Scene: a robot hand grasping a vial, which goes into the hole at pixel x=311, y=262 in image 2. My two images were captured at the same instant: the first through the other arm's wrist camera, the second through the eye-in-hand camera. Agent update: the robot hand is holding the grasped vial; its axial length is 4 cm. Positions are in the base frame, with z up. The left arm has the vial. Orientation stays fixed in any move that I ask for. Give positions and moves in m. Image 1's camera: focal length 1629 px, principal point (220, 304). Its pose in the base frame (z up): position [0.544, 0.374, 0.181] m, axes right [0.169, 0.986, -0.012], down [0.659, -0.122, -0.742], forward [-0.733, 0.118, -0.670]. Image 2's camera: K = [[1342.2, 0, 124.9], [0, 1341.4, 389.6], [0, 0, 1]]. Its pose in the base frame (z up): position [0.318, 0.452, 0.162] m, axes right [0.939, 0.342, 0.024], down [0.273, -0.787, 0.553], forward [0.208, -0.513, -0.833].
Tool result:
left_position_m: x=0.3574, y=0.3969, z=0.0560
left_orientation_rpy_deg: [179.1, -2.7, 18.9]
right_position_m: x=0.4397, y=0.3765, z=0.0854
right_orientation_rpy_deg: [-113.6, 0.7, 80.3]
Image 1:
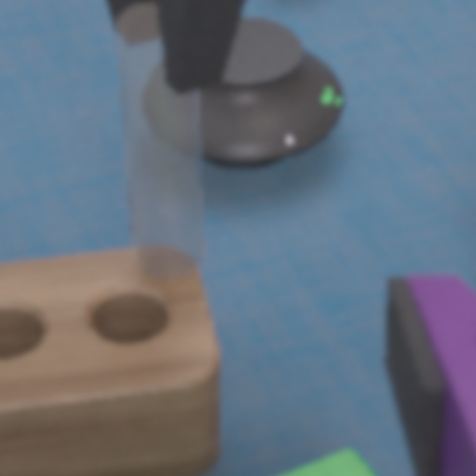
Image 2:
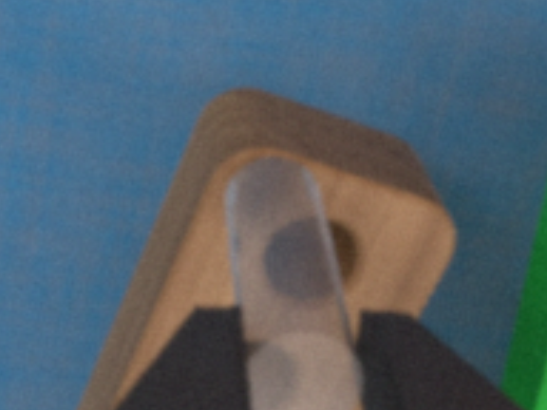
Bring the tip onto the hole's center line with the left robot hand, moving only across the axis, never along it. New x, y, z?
x=0.3660, y=0.3897, z=0.0560
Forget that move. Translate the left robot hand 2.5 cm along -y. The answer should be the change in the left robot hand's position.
x=0.0000, y=-0.0250, z=0.0000
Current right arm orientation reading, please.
[-113.6, 0.7, 80.3]
